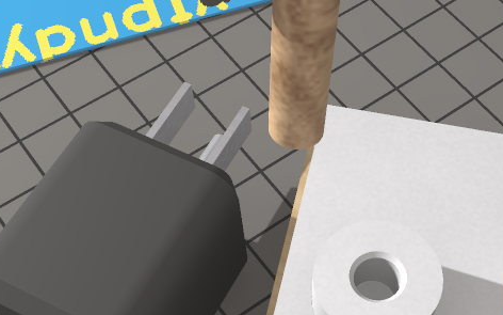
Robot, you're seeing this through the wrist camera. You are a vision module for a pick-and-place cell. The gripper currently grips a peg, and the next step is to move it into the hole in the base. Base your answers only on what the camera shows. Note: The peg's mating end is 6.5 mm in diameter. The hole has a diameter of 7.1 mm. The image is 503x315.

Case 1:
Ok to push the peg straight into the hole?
No. Swing the peg's tail end 3 deg left and 8 deg toward the camera, pivoting on its tip. Shift the peg 12 mm right and 4 mm toward the camera. Then push it straight in.
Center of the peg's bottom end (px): (296, 128)
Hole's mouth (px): (377, 276)
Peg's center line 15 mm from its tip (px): (305, 15)
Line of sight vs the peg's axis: 46 deg
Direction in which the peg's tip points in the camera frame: [-0.07, 0.51, 0.86]
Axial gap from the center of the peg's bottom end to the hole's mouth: 27 mm
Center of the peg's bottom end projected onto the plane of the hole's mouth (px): (297, 245)
